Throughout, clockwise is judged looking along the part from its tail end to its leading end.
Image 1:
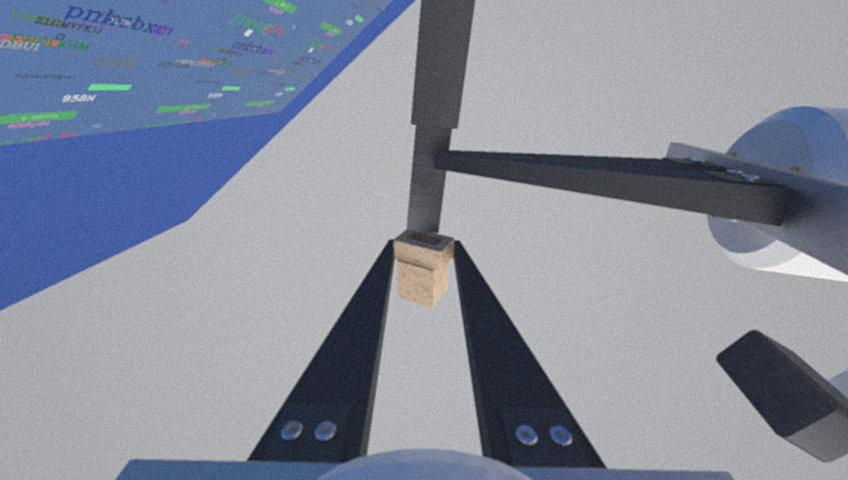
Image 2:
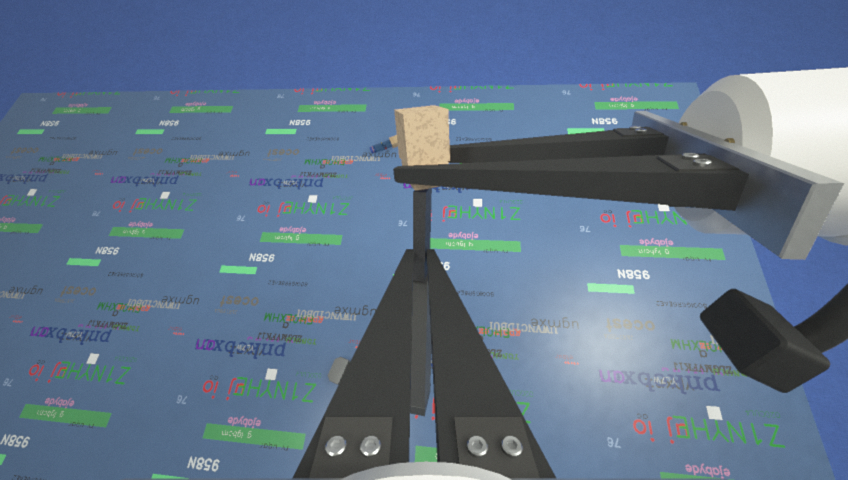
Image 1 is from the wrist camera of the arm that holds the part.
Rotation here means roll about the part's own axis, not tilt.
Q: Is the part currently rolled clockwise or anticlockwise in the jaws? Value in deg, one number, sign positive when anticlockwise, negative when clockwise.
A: 27

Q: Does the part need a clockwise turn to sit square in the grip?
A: yes
